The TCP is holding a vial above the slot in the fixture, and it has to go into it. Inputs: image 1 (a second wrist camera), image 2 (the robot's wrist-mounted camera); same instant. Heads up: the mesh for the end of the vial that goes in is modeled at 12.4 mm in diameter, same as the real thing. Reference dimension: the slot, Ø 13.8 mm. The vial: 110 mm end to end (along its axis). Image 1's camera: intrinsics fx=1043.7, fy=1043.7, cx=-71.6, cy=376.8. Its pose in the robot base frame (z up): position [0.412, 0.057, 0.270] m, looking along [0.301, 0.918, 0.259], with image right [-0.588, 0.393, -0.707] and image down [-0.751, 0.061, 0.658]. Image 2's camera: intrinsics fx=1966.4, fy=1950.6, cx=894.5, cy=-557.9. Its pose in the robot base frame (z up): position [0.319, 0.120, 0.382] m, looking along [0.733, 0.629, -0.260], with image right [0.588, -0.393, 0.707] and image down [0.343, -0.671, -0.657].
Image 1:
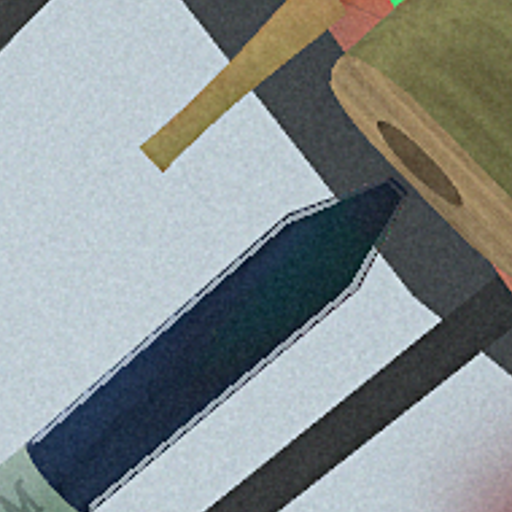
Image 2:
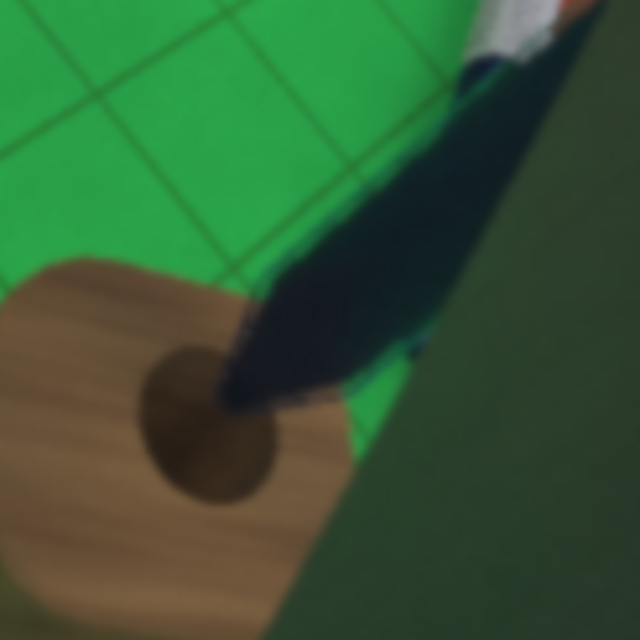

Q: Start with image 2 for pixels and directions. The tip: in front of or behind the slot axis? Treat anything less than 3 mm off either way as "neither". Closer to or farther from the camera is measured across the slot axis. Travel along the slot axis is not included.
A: neither
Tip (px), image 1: [398, 186]
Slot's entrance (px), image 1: [419, 163]
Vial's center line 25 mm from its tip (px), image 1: [232, 328]
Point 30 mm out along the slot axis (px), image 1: [219, 334]
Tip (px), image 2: [229, 400]
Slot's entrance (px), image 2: [210, 423]
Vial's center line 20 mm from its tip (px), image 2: [382, 270]
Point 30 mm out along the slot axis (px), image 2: [442, 227]
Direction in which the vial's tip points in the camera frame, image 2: [-0.71, 0.66, 0.26]
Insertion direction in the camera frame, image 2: [-0.71, 0.66, 0.26]
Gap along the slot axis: 3.2 mm
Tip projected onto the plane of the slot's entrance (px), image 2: [205, 420]
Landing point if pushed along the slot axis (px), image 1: [421, 166]
